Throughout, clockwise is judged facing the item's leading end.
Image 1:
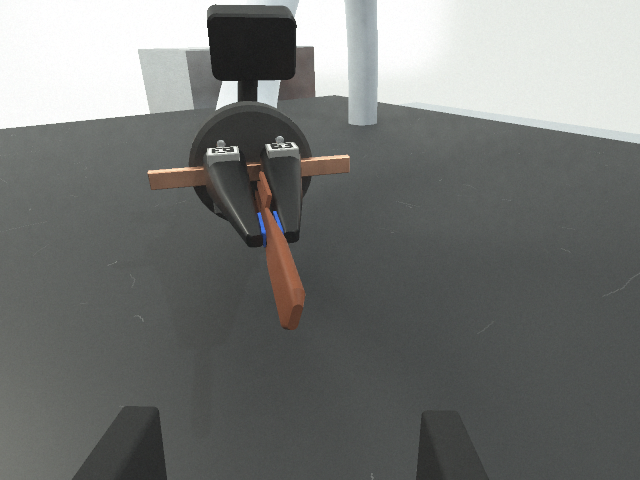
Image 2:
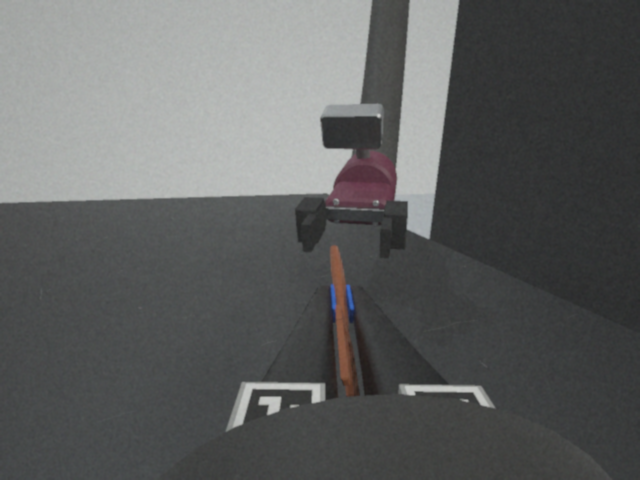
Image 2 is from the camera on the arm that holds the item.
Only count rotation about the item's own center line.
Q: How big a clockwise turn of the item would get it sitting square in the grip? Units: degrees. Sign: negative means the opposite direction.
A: -16.7
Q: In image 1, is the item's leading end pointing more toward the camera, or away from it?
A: toward
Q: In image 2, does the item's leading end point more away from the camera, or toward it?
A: away
